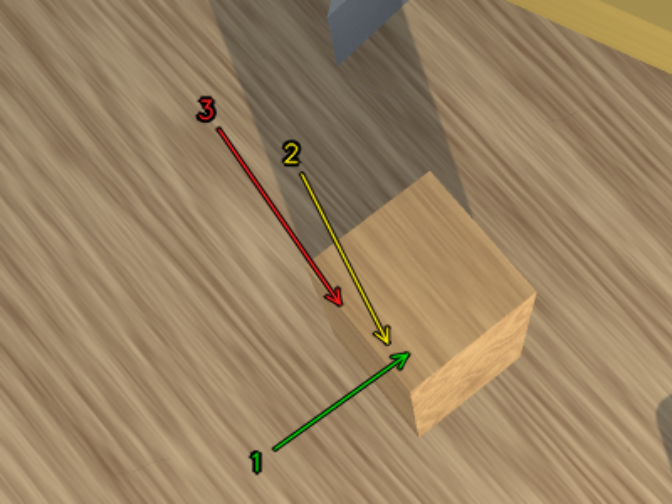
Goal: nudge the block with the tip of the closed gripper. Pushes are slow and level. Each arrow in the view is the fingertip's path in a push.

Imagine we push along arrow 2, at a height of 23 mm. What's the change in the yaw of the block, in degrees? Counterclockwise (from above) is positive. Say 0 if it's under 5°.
63

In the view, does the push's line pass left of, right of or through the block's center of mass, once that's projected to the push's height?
Left of it

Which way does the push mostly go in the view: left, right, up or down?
down

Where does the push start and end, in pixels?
From (301, 174) to (387, 342)
